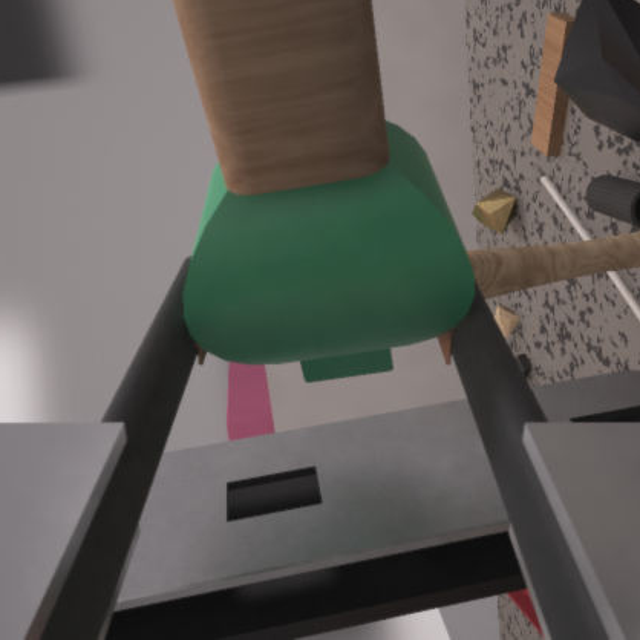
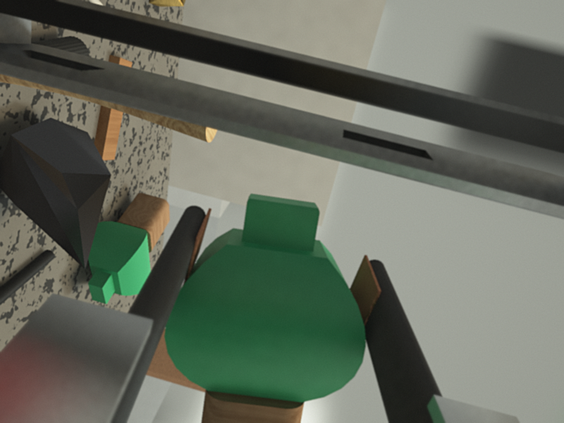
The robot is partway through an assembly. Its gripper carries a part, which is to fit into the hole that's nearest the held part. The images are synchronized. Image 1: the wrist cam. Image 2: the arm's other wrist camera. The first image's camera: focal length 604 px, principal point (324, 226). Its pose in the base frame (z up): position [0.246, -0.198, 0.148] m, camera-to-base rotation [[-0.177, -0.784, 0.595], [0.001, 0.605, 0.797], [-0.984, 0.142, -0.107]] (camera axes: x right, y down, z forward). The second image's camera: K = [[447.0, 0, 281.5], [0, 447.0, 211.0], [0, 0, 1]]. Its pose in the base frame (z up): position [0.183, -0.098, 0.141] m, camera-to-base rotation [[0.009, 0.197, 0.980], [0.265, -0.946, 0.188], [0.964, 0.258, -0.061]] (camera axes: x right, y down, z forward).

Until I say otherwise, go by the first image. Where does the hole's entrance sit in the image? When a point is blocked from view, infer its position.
(273, 492)
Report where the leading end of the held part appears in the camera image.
(347, 360)
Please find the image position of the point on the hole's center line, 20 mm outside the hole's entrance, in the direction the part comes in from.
(260, 416)
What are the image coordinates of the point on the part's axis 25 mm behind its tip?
(330, 273)
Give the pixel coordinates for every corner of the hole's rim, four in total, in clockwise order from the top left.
(226, 482), (315, 465), (322, 503), (226, 522)
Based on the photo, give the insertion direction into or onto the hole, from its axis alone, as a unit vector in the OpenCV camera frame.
[0.09, 0.93, 0.36]
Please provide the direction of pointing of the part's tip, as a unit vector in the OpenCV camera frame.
[0.16, 0.83, 0.54]
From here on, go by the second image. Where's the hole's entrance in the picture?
(382, 154)
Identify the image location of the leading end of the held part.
(283, 200)
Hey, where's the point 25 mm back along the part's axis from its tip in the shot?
(270, 287)
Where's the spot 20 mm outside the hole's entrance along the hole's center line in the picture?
(358, 232)
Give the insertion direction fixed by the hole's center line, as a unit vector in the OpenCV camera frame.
[0.22, -0.91, -0.36]
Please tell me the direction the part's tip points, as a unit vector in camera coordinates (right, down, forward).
[0.15, -0.97, -0.17]
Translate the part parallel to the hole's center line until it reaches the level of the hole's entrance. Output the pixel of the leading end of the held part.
(302, 124)
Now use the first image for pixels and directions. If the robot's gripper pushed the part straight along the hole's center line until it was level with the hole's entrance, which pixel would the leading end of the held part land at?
(355, 437)
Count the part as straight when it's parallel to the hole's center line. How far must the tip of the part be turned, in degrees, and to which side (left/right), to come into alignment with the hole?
5 degrees, left
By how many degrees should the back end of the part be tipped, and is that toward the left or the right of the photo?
5°, toward the right.
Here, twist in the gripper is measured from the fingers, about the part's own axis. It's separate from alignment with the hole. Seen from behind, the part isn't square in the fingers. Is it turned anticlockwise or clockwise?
anticlockwise
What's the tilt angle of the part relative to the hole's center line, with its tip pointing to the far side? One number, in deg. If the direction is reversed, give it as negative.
11
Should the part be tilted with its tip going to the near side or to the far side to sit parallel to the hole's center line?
Near side
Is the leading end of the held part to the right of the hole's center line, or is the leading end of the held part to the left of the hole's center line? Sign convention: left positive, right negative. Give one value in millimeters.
-20
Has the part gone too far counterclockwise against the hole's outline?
No
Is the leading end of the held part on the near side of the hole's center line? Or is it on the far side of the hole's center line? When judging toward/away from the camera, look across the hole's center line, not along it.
Far side
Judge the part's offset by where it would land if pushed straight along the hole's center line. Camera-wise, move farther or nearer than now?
Nearer
